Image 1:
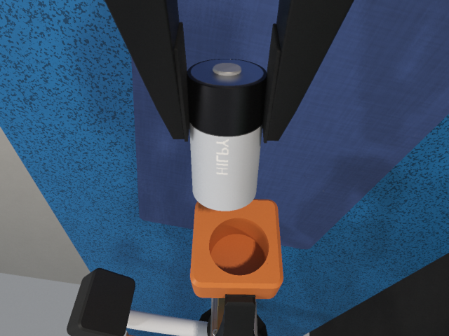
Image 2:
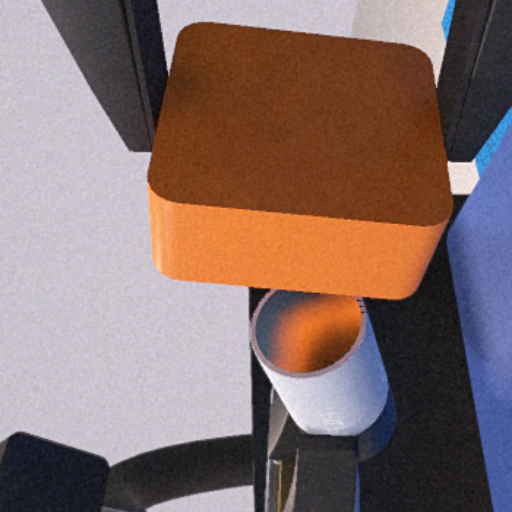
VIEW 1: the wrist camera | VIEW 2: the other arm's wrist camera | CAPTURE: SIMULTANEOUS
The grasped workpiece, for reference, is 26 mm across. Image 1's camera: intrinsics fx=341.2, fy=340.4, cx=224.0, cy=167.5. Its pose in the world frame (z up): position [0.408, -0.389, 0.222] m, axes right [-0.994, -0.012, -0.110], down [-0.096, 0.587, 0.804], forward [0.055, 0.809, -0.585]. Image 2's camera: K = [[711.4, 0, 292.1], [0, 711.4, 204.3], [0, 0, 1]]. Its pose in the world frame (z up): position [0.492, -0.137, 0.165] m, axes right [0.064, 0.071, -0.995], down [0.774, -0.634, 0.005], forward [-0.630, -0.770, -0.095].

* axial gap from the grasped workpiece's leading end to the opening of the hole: 33.3 mm
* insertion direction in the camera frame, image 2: [0.11, -0.63, -0.77]
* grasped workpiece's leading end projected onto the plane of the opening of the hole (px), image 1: (223, 223)
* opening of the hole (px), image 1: (238, 245)
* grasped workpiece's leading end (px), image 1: (224, 189)
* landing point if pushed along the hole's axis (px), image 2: (331, 228)
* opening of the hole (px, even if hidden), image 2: (272, 192)
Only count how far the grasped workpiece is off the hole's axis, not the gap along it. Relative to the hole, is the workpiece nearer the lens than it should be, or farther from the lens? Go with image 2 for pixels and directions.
Nearer
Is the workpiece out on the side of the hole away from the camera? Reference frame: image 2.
No
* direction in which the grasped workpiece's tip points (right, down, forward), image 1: [-0.02, 0.80, 0.59]
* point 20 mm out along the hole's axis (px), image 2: (263, 254)
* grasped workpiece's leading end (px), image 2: (307, 322)
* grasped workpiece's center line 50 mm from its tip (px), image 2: (348, 416)
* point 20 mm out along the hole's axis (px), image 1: (240, 228)
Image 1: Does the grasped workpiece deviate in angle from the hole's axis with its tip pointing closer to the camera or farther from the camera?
closer
